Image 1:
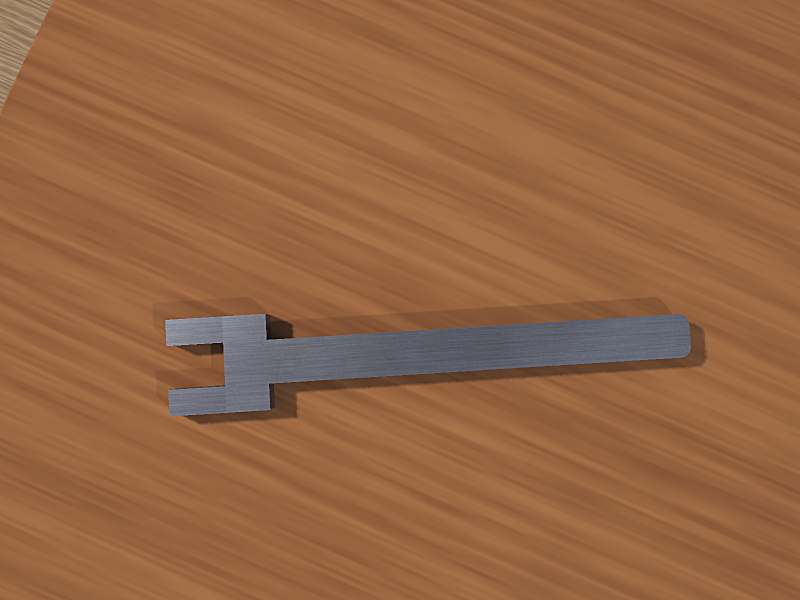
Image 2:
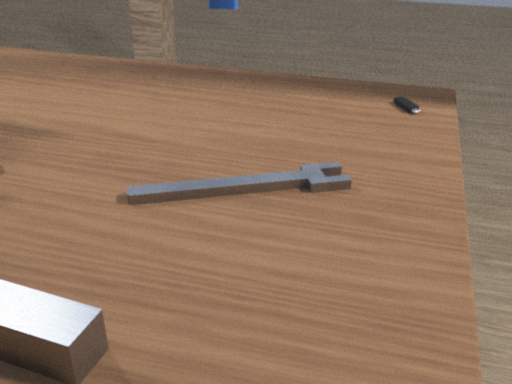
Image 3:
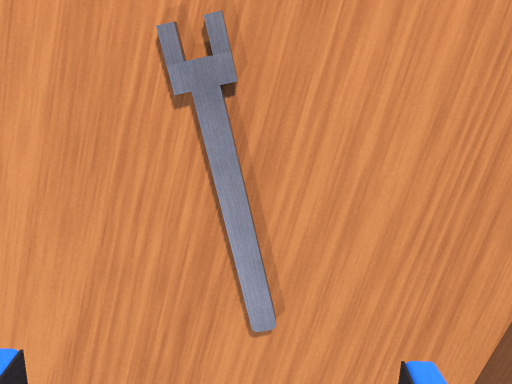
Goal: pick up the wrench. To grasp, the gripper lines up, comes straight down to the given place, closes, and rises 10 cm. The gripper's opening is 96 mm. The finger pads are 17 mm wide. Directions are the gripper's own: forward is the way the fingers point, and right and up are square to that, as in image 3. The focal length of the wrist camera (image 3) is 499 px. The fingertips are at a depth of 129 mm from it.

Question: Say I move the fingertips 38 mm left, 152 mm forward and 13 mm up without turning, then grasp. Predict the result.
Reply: It's held firmly, and lifts cleanly.
